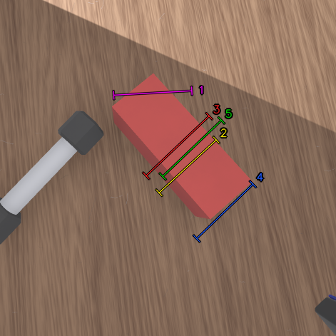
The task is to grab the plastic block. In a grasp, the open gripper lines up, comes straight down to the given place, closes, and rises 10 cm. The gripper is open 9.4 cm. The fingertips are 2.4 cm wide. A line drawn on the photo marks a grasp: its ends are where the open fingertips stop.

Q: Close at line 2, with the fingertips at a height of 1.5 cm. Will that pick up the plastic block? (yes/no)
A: yes
